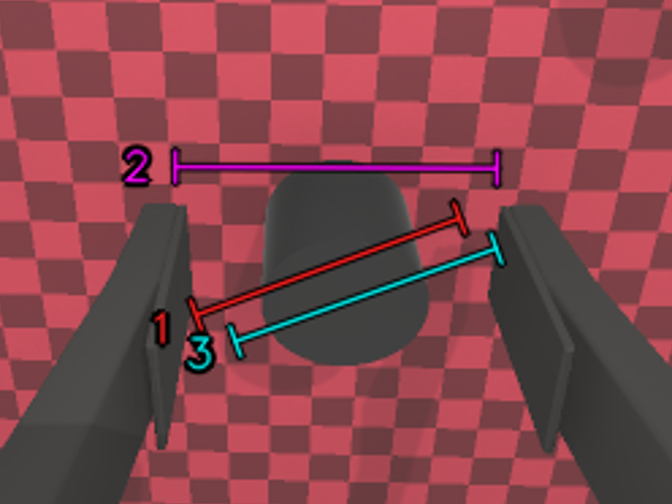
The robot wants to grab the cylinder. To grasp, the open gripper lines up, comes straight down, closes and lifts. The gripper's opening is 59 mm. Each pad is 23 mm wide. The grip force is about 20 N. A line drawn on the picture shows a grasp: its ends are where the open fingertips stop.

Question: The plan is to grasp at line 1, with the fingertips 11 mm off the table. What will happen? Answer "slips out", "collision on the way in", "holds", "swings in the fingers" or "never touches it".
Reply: holds
